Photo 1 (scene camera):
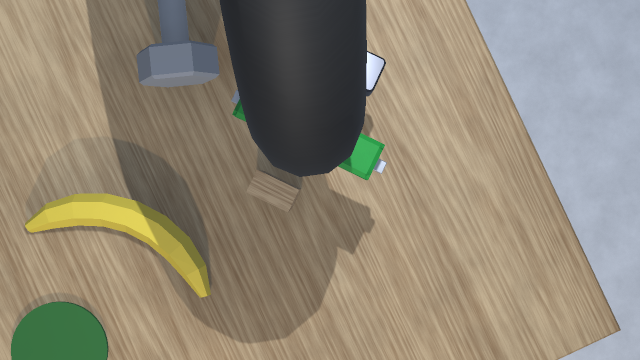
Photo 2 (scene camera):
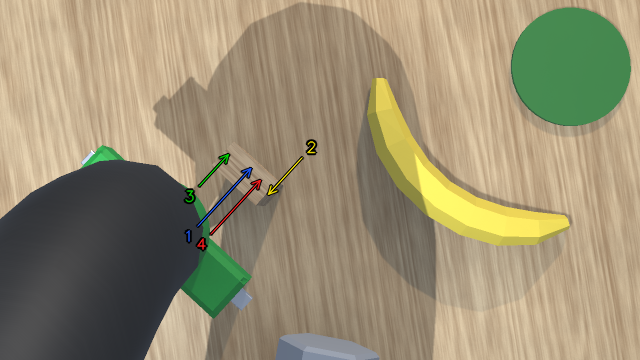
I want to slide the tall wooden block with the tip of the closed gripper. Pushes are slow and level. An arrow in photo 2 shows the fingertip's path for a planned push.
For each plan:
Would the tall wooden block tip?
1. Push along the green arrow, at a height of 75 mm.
Yes
